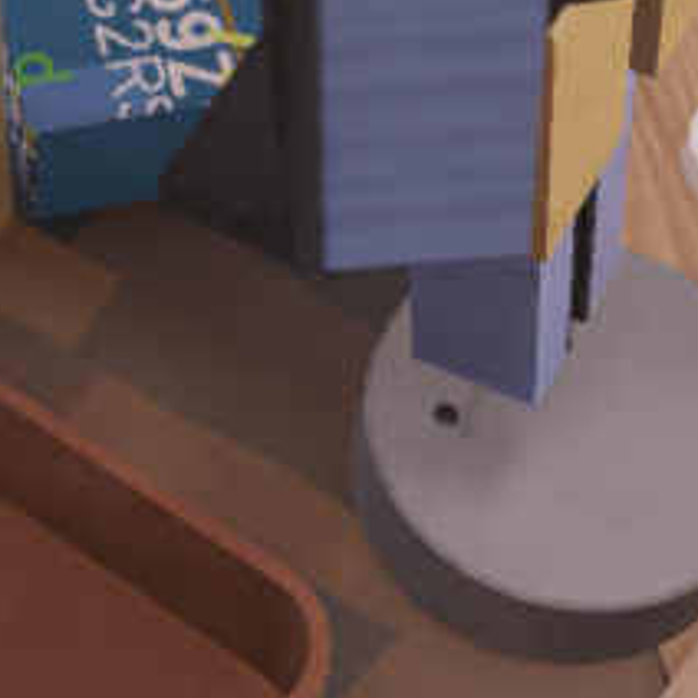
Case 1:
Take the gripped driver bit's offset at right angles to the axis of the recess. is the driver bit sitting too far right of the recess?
yes
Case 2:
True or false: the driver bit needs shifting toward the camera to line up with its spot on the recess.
False
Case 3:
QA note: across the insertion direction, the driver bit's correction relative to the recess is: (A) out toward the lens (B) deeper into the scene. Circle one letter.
B
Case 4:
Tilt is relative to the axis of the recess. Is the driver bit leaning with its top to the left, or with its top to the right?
Top to the right
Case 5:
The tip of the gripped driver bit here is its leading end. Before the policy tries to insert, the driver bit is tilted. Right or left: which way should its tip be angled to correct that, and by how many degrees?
Right, 4.7 degrees
